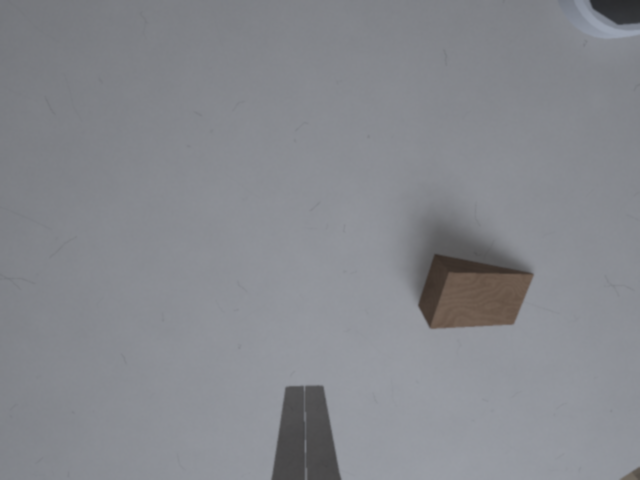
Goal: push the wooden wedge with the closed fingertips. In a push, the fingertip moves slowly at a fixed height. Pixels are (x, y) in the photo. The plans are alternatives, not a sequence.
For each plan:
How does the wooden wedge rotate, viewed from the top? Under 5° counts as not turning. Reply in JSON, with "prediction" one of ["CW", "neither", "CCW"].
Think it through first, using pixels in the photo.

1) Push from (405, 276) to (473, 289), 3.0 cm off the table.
Center of mass: (466, 293)
Looking along the push, its line passes 1.1 cm left of the center of mass.
Pushing on the left turns it clockwise.
Answer: {"prediction": "CW"}

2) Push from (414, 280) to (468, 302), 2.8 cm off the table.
Center of mass: (466, 293)
Looking along the push, its line passes 0.1 cm right of the center of mass.
That leaves almost no lever to turn it.
Answer: {"prediction": "neither"}

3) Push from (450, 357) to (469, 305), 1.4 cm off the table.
Center of mass: (466, 293)
Looking along the push, its line passes 0.5 cm right of the center of mass.
Pushing on the right turns it counterclockwise.
Answer: {"prediction": "CCW"}

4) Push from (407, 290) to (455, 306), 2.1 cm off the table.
Center of mass: (466, 293)
Looking along the push, its line passes 1.0 cm right of the center of mass.
Pushing on the right turns it counterclockwise.
Answer: {"prediction": "CCW"}

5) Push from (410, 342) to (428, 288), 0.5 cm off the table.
Center of mass: (466, 293)
Looking along the push, its line passes 2.7 cm left of the center of mass.
Pushing on the left turns it clockwise.
Answer: {"prediction": "CW"}

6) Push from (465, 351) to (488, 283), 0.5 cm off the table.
Center of mass: (466, 293)
Looking along the push, its line passes 1.8 cm right of the center of mass.
Pushing on the right turns it counterclockwise.
Answer: {"prediction": "CCW"}

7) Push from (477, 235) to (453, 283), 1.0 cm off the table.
Center of mass: (466, 293)
Looking along the push, its line passes 1.2 cm right of the center of mass.
Pushing on the right turns it counterclockwise.
Answer: {"prediction": "CCW"}

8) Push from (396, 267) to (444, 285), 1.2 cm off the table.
Center of mass: (466, 293)
The line of the push goes through the center of mass.
That leaves almost no lever to turn it.
Answer: {"prediction": "neither"}
